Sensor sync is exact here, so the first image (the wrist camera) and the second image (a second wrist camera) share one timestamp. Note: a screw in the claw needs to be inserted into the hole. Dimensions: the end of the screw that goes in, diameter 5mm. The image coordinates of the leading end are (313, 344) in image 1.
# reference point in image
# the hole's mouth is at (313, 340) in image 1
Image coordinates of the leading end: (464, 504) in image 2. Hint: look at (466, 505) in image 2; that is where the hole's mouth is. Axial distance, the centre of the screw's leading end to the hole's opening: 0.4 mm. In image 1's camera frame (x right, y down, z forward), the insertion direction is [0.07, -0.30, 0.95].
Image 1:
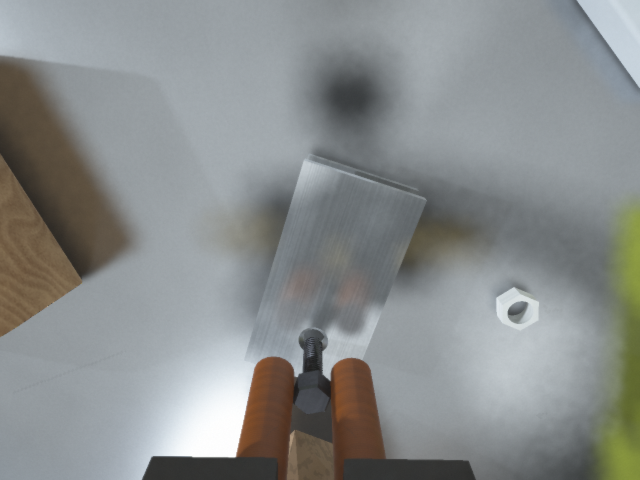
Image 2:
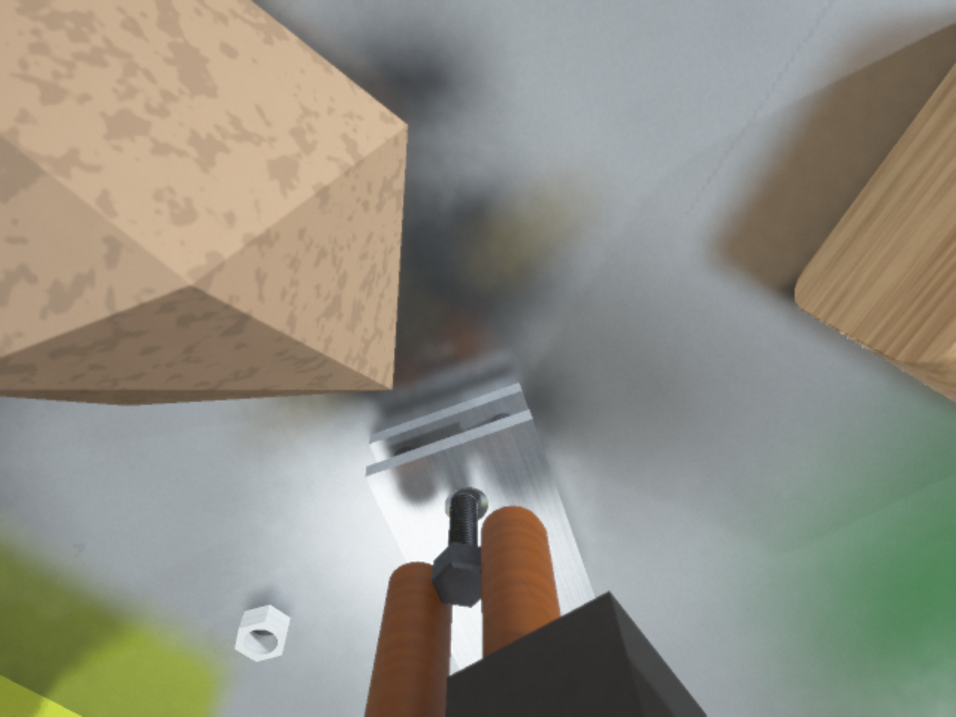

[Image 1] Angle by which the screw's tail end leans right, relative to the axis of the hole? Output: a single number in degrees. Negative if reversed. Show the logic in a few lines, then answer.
Leading end at (313, 344)
20 mm back along its center line: (312, 397)
If it were straight, that would be at (305, 392)
The difference has a component of 6.9 px right
At about 4.52 px/mm, that's 6.9 / 4.52 = 1.5 mm
Its tail end leans asin(1.5 / 20) = 4° that way, so its leading end points left
Answer: 4
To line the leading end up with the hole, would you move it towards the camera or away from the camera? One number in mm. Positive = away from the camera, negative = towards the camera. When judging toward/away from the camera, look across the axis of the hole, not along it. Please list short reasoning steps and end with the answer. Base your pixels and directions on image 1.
Image 1: leading end at (313, 344), hole at (313, 340)
Image 2: leading end at (464, 504), hole at (466, 505)
Let g be the gap along the axis, d the offset away from image 1's camera, and s the offset to the right in image 1
s ≈ 0.1 mm
In image 1 it looks 0.9 mm out along the axis: 0.52 g + 0.86 d = 0.9
In image 2 it looks -0.4 mm out along the axis: 0.58 g - 0.75 d + 0.31 s = -0.4
Solving: g = 0.3 mm, d = 0.8 mm
Answer: -0.8
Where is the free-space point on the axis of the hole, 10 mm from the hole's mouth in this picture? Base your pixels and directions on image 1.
(310, 362)
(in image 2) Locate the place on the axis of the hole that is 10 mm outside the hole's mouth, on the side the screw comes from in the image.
(471, 542)
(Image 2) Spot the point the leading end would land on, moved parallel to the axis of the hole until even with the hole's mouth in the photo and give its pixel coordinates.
(463, 502)
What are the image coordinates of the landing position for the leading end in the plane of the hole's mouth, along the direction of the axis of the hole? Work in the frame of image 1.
(313, 343)
